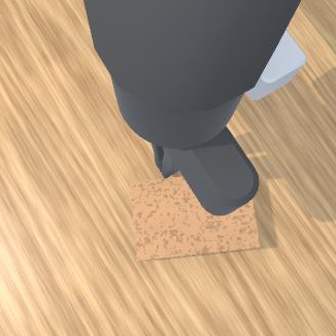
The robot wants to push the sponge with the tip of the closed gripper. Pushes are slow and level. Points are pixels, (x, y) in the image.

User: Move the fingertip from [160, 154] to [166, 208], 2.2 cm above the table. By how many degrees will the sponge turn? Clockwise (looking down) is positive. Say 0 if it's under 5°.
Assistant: -26
